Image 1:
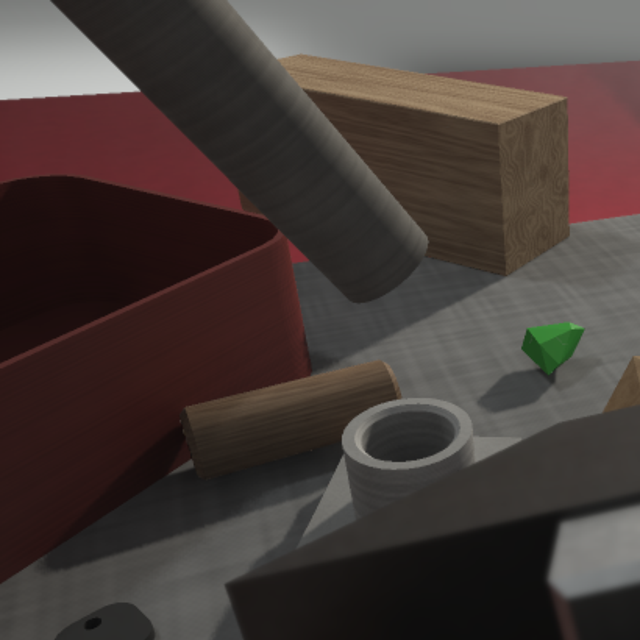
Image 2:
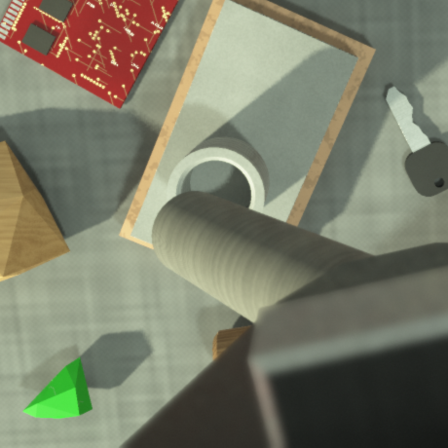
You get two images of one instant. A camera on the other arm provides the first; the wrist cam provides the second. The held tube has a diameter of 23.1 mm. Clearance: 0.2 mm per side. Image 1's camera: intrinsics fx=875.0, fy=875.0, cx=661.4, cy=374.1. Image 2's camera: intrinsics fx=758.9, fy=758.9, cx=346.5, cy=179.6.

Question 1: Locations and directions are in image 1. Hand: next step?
Swing the held tube's tail end 32° right and 6° away from the camera, pivoting on its tip. Then slide it straight in.
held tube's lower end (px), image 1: (386, 266)
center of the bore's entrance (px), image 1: (408, 431)
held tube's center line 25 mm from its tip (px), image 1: (310, 183)
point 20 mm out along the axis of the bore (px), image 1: (399, 364)
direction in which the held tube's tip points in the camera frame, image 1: [0.43, 0.62, 0.66]
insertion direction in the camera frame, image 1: [-0.04, 0.86, 0.51]
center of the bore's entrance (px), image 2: (215, 195)
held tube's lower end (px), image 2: (192, 232)
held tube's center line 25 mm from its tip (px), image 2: (232, 252)
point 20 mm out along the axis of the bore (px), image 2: (206, 209)
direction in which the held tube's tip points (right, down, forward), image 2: [-0.56, -0.14, 0.82]
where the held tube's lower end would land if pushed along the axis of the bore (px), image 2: (215, 195)
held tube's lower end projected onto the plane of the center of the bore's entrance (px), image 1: (408, 431)

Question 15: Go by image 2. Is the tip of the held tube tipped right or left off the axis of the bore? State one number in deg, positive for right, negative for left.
-32

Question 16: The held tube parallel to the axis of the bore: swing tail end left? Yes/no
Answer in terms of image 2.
yes
